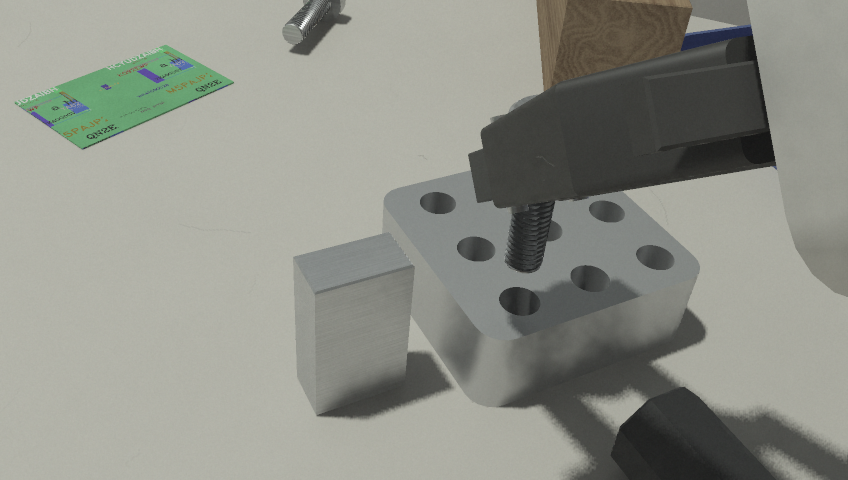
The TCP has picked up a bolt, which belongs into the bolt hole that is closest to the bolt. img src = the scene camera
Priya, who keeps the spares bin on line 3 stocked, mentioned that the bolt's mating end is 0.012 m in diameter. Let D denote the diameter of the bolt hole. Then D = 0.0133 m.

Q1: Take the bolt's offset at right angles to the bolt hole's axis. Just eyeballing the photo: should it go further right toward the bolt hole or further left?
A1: It should go further right.
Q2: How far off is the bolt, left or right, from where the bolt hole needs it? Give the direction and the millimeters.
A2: 1.5 mm left
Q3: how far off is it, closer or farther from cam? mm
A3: closer, 1.2 mm
